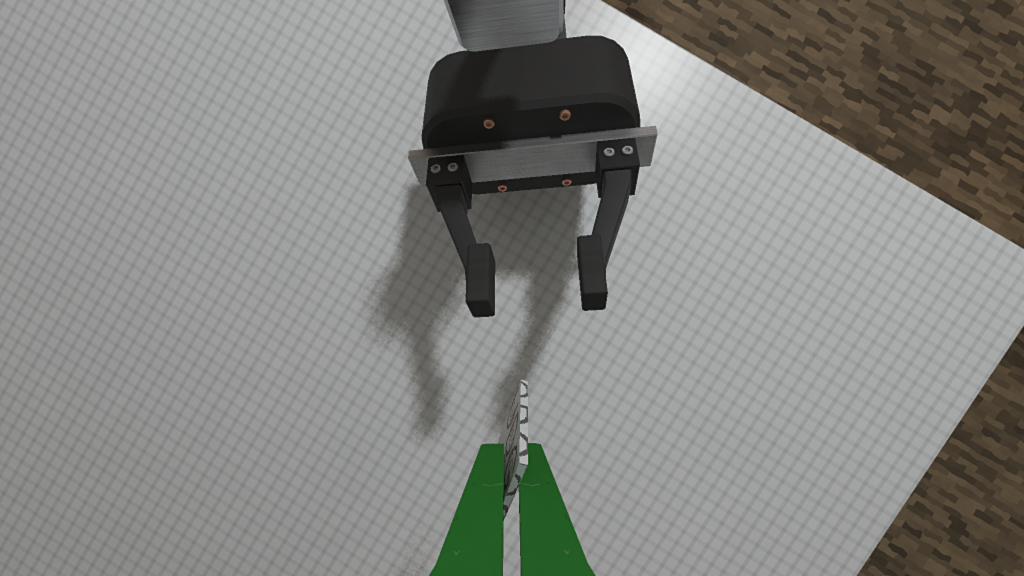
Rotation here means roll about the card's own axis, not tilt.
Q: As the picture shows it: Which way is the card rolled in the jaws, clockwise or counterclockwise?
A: Clockwise

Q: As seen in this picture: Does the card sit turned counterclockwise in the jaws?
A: No

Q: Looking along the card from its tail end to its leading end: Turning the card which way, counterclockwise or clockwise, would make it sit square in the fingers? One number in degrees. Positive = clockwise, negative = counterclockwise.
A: -17.0

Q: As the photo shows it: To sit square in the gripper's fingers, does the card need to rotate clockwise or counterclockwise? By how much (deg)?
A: 17.0 degrees counterclockwise
